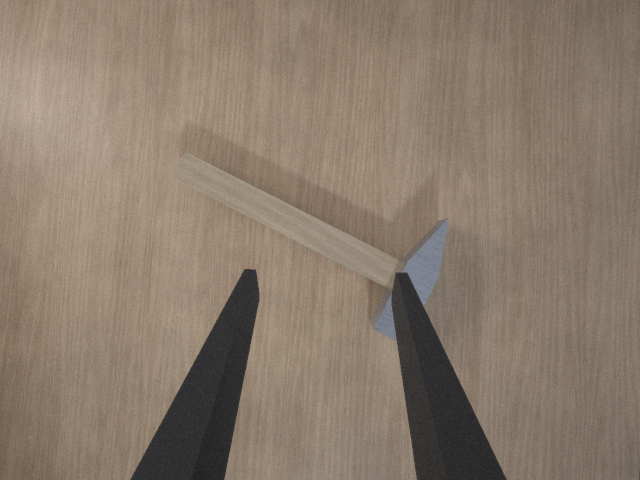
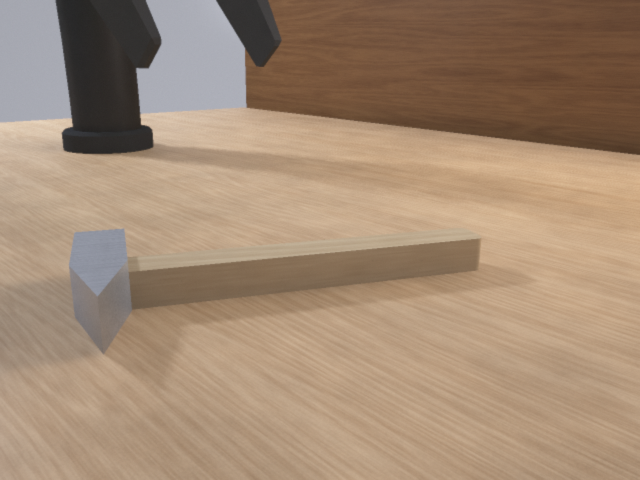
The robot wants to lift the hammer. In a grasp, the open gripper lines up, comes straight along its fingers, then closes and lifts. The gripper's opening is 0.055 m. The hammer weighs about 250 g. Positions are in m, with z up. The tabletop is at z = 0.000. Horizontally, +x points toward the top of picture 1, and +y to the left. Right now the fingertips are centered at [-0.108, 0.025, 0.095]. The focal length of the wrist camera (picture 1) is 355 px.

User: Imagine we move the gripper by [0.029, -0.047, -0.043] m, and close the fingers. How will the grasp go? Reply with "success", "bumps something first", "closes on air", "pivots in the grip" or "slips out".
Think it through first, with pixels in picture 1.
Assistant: Open fingertips: [363, 220] and [467, 222]
Their height above the table: 0.052 m
Way in: clear.
Between the pads: nothing. They close 0.040 m to the side of it.
Answer: closes on air

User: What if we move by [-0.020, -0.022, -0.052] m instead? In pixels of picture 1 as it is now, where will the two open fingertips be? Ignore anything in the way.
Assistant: [316, 311] and [417, 314]

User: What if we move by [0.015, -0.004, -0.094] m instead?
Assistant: [292, 248] and [374, 249]
